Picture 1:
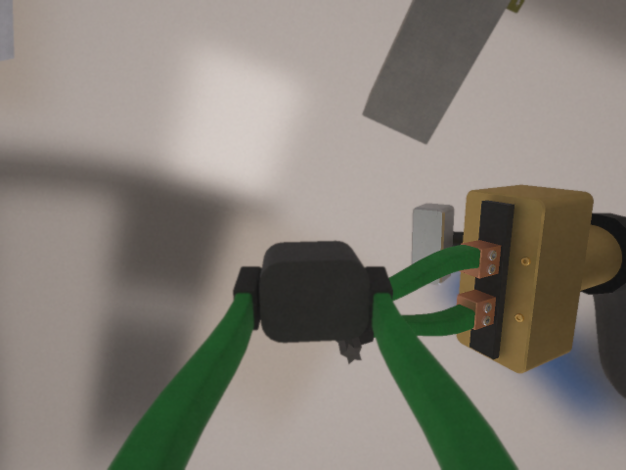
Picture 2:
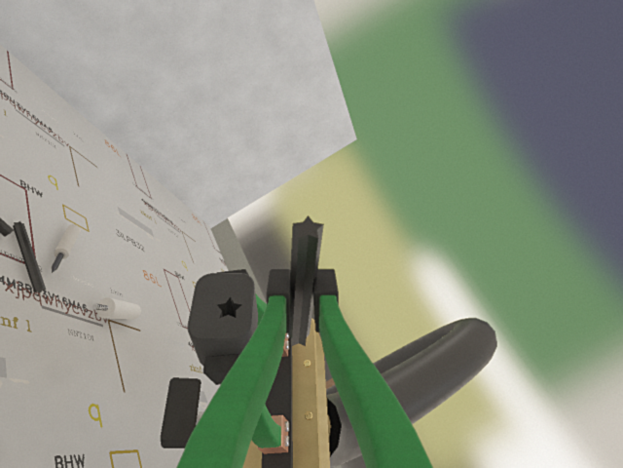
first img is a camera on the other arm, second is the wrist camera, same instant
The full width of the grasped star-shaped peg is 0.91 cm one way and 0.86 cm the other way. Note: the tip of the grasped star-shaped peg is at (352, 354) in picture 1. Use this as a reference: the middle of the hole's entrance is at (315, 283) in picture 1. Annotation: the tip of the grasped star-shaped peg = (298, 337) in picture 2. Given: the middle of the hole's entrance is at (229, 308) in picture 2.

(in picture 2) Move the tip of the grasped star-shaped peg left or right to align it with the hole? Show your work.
Tip at (298, 337), hole at (229, 308)
Gap along the axis ≈ 0.4 mm
Pushed straight in, it lands at (298, 338)
Its miss has a component of 66.1 px right
Scale that way ≈ 2.38 px/mm
Offset = 66.1 / 2.38 = 27.8 mm
Answer: left
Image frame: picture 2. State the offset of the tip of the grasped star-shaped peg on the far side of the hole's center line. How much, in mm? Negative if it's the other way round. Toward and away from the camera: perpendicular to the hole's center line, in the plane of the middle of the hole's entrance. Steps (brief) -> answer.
Picture 2: tip at (298, 337), hole at (229, 308)
Picture 1: tip at (352, 354), hole at (315, 283)
Let g be the gap along the axis, d the offset away from picture 2's camera, and s the offset to the right in picture 2
s ≈ 27.8 mm
In picture 2 it looks -18.5 mm out along the axis: 0.54 g + 0.83 d - 0.12 s = -18.5
In picture 1 it looks 7.7 mm across the axis (right is positive): -0.94 d - 0.35 s = 7.7
Solving: g = 0.4 mm, d = -18.5 mm
Answer: -18.5
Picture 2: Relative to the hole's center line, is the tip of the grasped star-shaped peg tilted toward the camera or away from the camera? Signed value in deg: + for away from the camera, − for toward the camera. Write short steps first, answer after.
If it were straight, the grasped star-shaped peg would be seen about 28° from end-on
It's seen about 26° from end-on
Its tail end leans 28 - 26 = 2° toward the camera, so its tip points away from the camera
Answer: 2
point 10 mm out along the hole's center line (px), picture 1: (314, 275)
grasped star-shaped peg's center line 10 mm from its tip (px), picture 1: (349, 343)
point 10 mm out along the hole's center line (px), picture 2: (226, 295)
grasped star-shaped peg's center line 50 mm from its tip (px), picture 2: (304, 268)
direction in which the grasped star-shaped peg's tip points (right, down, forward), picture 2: [-0.06, 0.63, 0.77]
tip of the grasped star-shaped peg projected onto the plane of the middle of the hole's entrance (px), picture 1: (352, 354)
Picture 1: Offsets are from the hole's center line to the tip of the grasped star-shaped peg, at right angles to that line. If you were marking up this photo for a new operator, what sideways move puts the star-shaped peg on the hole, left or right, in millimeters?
Left, 5.9 mm
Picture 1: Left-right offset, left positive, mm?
-5.9 mm
